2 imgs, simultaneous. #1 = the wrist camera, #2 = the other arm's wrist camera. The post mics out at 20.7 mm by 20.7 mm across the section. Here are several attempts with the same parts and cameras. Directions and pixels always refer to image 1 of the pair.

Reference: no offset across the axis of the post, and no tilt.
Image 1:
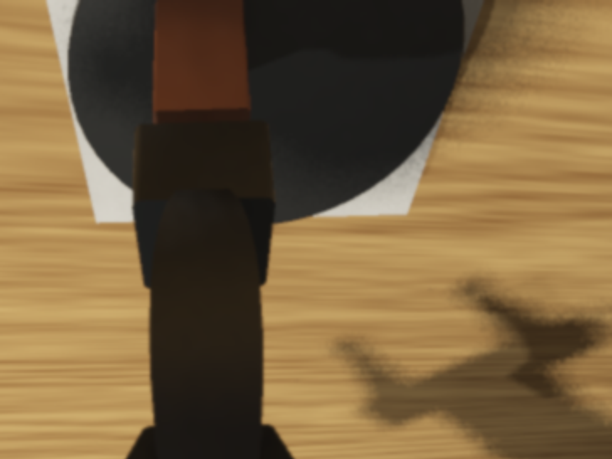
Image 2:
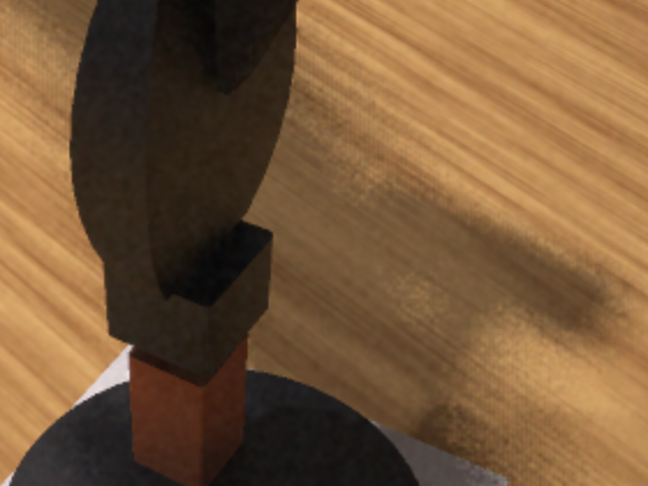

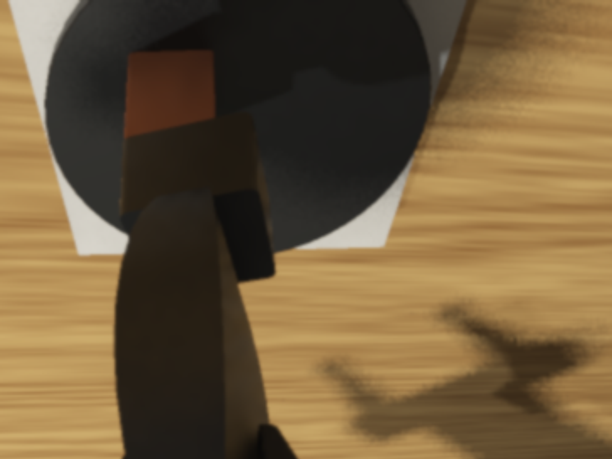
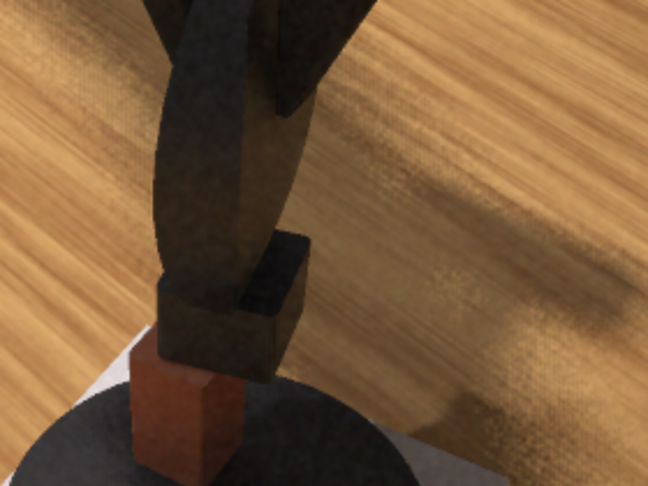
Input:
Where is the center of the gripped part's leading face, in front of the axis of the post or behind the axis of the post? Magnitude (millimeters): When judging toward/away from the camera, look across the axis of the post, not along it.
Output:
8.3 mm in front

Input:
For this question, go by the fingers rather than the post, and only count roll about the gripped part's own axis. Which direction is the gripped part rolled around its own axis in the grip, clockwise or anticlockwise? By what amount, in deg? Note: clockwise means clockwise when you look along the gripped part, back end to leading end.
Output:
12° anticlockwise

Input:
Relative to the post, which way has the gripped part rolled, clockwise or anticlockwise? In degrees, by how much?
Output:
12° anticlockwise

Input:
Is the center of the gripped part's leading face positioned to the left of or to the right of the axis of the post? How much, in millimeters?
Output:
6.3 mm right
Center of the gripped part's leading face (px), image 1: [199, 173]
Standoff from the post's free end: 0.3 mm

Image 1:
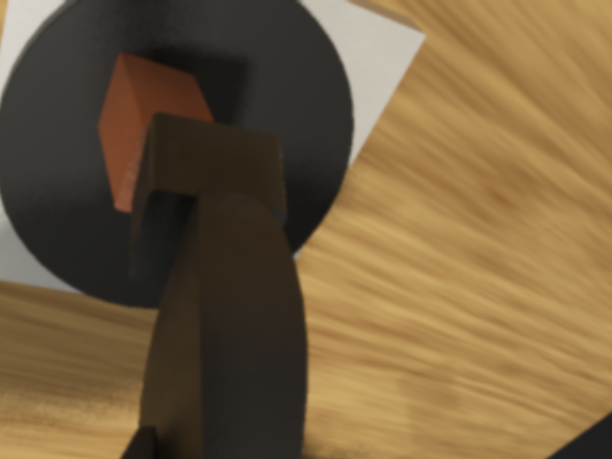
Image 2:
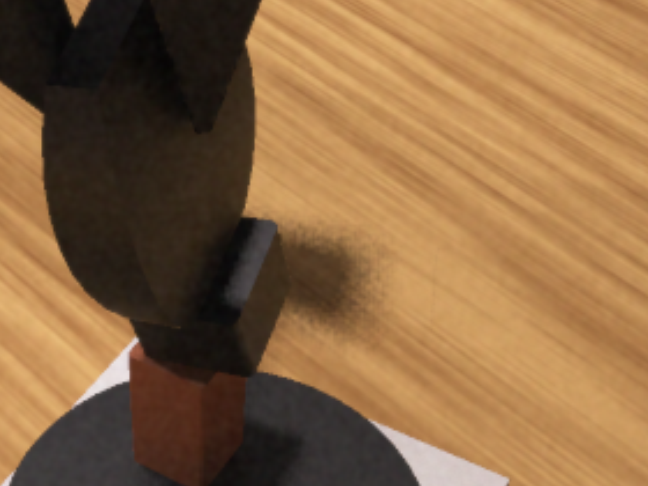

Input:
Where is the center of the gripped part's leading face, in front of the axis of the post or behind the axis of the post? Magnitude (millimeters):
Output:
2.0 mm in front

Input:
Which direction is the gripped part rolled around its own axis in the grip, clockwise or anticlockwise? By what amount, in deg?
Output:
16° clockwise

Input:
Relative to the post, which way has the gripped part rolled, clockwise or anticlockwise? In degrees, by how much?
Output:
9° anticlockwise

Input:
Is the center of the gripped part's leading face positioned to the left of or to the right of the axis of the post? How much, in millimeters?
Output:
7.0 mm right
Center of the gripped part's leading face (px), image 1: [201, 172]
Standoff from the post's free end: 5.2 mm

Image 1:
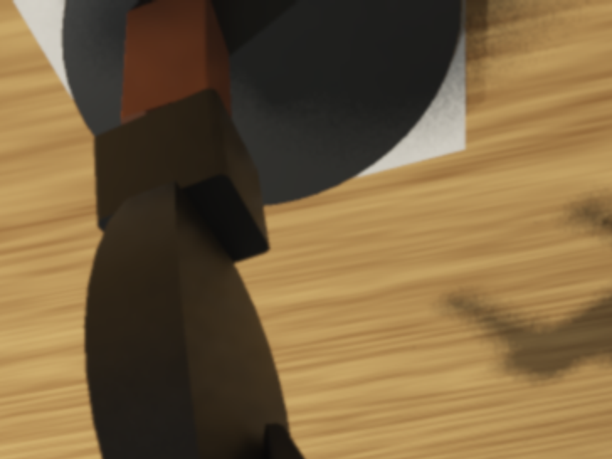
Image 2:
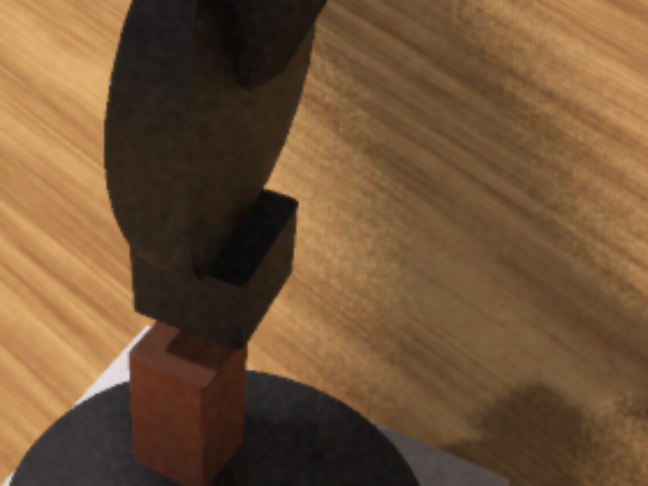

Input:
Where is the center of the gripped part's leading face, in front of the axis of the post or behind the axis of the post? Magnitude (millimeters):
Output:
7.1 mm in front

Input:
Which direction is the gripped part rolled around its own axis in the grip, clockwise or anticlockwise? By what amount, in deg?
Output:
22° anticlockwise

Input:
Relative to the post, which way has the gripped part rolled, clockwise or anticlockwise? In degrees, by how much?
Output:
4° anticlockwise

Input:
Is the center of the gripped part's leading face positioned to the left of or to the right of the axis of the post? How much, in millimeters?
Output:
0.1 mm left
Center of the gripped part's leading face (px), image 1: [178, 156]
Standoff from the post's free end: 12.6 mm

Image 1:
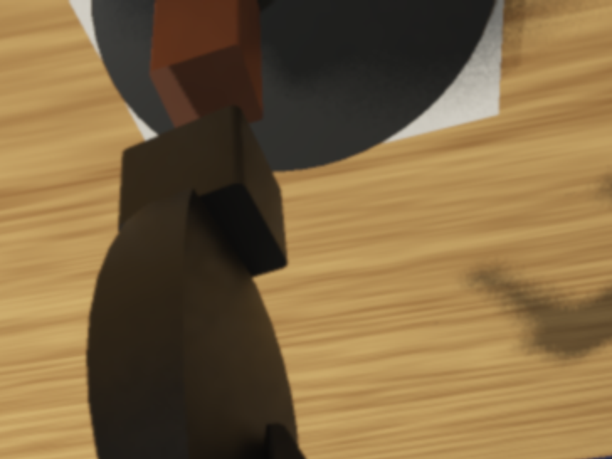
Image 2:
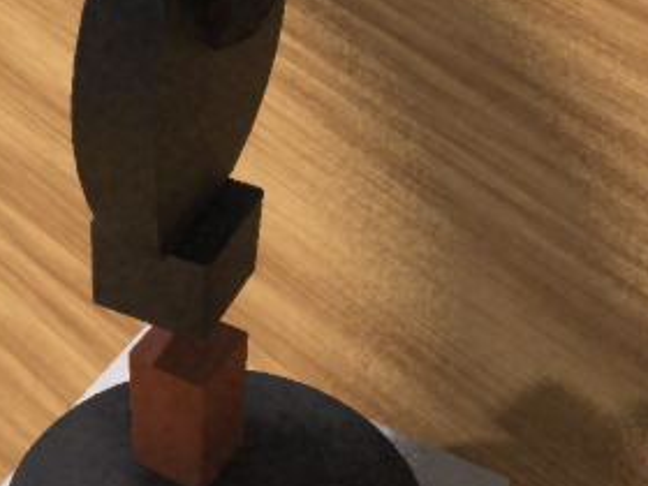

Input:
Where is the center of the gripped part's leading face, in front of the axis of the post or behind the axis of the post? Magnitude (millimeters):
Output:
3.3 mm behind

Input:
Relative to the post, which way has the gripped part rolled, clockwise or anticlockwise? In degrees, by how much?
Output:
6° anticlockwise

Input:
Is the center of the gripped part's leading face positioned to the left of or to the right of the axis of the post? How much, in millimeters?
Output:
0.6 mm left
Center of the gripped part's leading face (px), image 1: [204, 172]
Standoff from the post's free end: 19.8 mm
